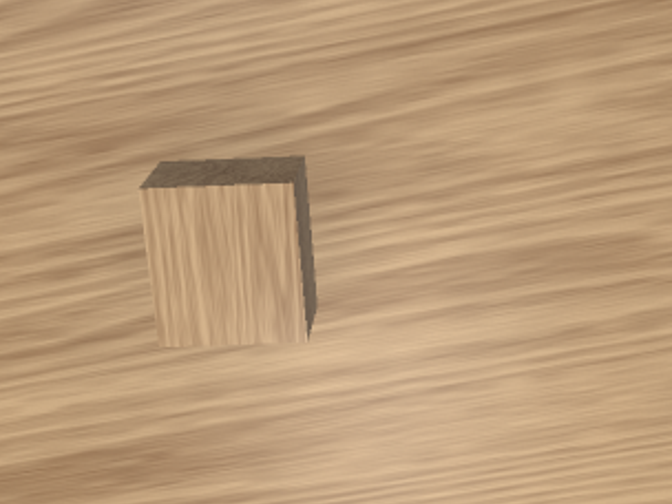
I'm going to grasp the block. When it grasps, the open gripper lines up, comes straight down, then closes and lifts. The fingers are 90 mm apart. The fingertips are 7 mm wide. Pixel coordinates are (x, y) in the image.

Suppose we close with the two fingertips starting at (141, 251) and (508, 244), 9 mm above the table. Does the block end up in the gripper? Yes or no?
Yes
